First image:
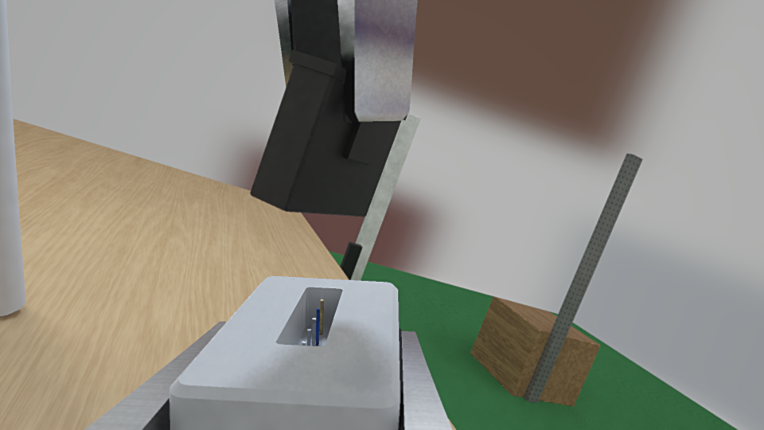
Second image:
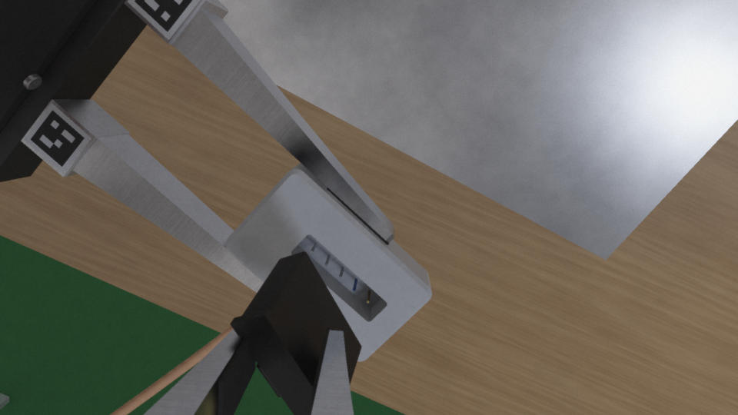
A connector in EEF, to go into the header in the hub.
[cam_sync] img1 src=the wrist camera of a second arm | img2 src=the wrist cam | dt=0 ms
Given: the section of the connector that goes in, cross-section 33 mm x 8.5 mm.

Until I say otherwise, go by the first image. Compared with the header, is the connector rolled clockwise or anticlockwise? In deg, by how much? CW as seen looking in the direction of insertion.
Clockwise, 23°
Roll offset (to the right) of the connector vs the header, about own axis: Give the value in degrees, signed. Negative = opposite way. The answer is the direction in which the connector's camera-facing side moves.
-23
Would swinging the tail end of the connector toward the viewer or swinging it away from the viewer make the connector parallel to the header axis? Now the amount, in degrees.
Toward, 1°
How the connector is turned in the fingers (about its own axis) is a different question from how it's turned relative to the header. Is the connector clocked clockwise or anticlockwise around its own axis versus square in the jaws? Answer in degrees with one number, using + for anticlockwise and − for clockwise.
30
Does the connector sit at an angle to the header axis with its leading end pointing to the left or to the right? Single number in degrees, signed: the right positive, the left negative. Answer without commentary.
-18
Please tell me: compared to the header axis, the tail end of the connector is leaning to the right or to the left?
Right
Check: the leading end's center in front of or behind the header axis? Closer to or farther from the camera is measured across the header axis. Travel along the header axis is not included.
In front
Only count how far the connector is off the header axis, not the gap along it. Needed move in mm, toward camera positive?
-2.9 mm
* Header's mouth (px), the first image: (314,312)
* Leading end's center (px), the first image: (315,207)
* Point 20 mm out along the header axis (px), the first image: (317,220)
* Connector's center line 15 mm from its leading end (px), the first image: (340,136)
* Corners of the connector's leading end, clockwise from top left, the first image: (247,194), (336,204), (366,217), (286,212)
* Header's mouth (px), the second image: (339,279)
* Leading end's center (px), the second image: (322,304)
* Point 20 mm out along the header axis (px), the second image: (331,306)
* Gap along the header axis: 23.1 mm
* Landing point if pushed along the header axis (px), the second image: (332,272)
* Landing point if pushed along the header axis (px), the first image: (312,317)
